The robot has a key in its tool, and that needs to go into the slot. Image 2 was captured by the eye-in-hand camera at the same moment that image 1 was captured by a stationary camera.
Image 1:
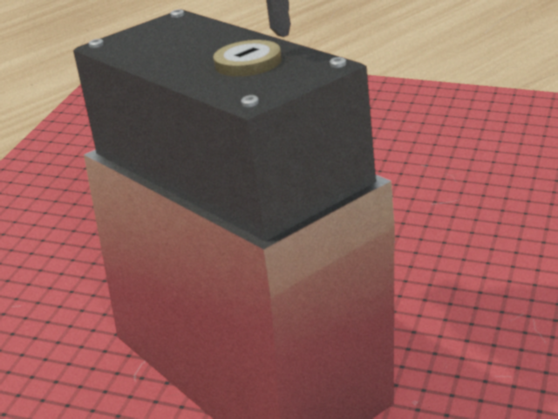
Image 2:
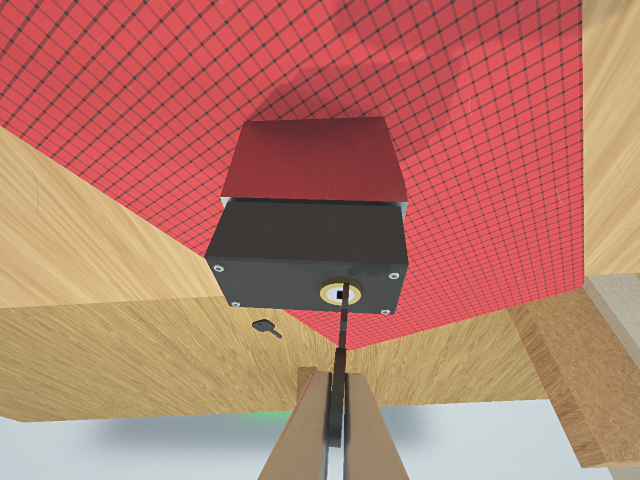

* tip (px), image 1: (283, 35)
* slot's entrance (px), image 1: (246, 52)
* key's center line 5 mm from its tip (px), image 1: (280, 18)
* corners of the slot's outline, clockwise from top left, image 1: (232, 55), (253, 47), (260, 49), (239, 57)
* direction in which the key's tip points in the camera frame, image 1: [0.13, 0.88, 0.45]
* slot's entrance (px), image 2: (340, 294)
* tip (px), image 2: (346, 284)
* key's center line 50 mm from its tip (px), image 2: (336, 416)
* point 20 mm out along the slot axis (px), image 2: (338, 336)
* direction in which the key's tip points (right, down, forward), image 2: [0.11, -0.73, 0.67]
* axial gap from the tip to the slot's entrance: 1.7 mm
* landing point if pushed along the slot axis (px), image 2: (346, 280)
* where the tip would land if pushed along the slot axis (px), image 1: (283, 41)
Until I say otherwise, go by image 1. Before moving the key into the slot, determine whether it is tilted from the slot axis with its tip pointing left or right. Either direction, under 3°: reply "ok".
ok
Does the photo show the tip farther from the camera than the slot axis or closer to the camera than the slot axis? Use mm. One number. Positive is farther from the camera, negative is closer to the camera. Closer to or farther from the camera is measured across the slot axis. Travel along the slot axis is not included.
+4.8
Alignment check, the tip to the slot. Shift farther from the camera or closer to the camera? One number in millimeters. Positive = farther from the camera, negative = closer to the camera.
-4.8
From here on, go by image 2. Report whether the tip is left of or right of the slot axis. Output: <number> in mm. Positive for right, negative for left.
+2.5
